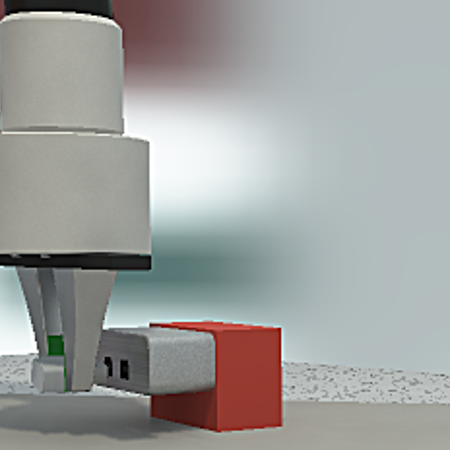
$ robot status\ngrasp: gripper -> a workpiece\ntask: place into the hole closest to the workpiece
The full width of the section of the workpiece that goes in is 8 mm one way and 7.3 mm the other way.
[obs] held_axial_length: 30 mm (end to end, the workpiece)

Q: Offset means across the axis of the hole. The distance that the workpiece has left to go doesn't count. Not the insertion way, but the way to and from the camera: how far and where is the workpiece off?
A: 5 mm too far from the camera
